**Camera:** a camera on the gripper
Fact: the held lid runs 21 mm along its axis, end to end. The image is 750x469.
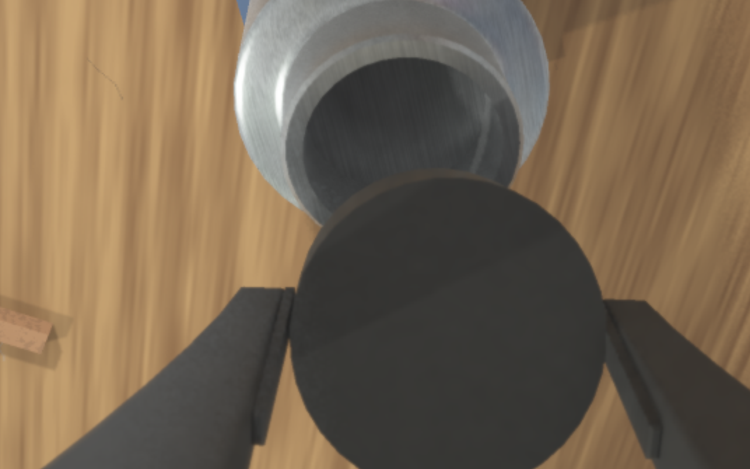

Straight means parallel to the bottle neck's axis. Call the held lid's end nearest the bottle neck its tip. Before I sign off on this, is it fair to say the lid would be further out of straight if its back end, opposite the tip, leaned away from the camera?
No

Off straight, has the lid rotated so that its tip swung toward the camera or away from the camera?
Away from the camera

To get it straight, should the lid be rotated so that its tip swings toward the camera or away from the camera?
Toward the camera

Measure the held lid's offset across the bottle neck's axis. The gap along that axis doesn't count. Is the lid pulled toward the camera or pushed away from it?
pushed

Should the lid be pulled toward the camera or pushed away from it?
pulled
